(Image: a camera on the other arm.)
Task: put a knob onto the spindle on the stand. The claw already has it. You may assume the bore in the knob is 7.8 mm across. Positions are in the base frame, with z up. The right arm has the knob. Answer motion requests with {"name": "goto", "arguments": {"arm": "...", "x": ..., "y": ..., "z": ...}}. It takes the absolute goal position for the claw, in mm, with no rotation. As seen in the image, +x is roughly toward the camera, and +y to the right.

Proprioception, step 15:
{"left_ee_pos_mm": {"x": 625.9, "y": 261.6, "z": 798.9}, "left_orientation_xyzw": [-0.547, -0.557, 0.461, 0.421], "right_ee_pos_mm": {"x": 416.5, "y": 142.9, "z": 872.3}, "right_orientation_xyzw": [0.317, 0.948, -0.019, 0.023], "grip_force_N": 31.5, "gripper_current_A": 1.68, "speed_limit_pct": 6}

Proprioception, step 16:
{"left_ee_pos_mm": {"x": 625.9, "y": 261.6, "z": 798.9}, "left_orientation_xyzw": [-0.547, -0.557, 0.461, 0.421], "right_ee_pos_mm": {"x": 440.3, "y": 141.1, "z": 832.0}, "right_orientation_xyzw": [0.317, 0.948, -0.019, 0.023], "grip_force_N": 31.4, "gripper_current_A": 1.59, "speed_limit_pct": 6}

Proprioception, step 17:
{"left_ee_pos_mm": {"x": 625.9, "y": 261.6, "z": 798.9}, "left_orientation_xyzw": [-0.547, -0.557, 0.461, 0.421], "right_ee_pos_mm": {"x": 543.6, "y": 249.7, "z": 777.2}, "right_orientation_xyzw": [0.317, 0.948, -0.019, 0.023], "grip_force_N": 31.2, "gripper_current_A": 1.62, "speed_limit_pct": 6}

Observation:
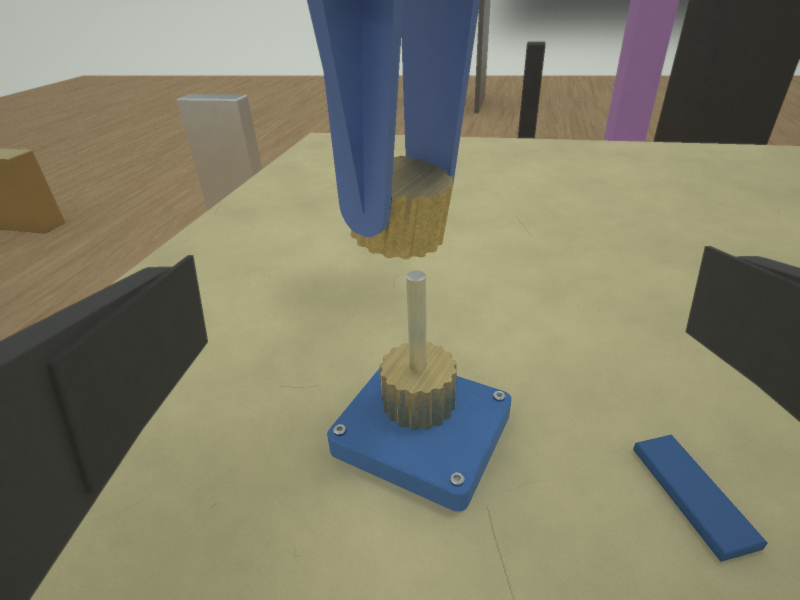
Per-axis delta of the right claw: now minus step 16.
{"x": 103.3, "y": 108.6, "z": -54.8}
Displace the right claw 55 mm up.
{"name": "goto", "arguments": {"arm": "right", "x": 543.6, "y": 249.7, "z": 832.2}}
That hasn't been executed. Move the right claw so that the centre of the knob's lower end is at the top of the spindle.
{"name": "goto", "arguments": {"arm": "right", "x": 543.2, "y": 256.3, "z": 759.4}}
